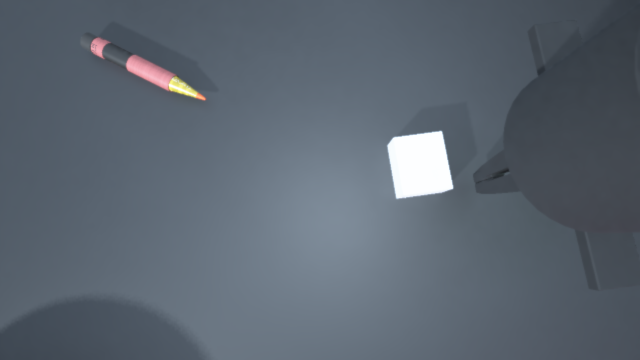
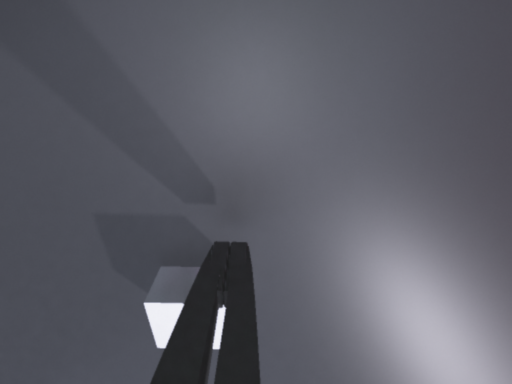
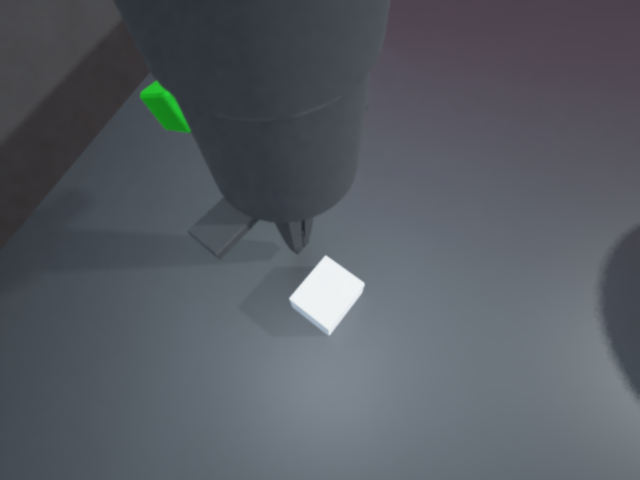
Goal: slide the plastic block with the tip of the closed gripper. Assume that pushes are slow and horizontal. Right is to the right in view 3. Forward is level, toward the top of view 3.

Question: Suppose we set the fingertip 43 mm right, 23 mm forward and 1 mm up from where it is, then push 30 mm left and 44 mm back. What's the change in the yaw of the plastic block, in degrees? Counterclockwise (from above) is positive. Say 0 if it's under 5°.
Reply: 24
